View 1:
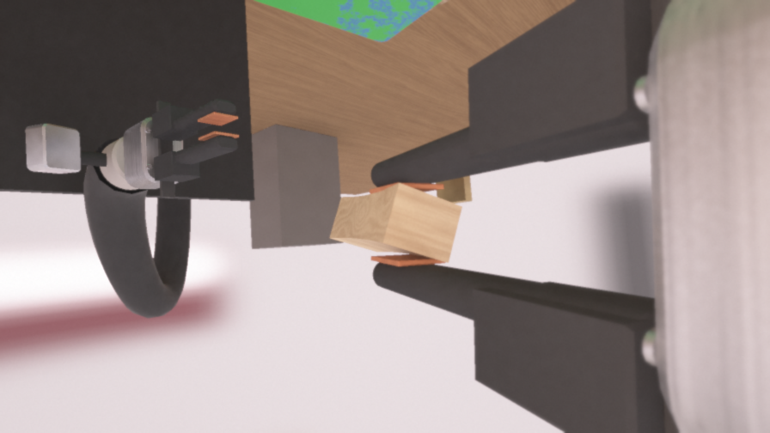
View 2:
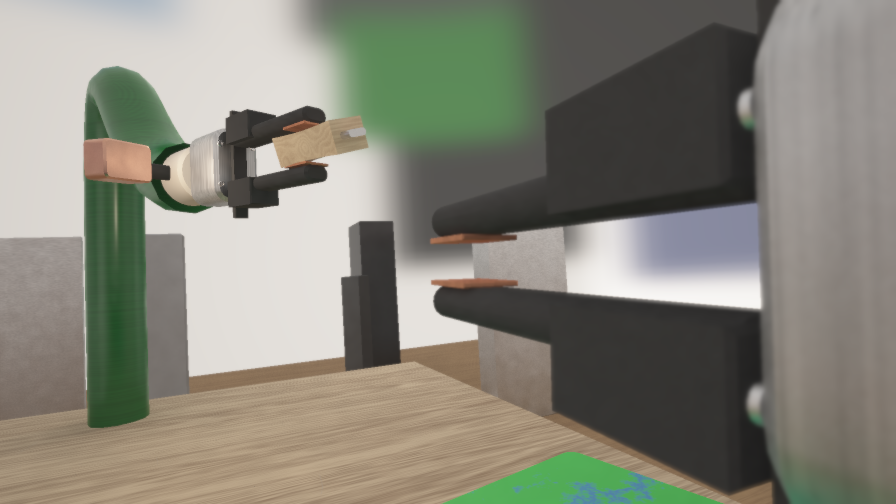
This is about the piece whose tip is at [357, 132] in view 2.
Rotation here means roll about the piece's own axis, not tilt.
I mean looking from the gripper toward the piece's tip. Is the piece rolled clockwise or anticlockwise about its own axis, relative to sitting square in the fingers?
Clockwise
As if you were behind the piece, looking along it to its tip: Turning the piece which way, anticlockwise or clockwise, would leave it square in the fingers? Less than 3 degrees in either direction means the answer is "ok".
Anticlockwise
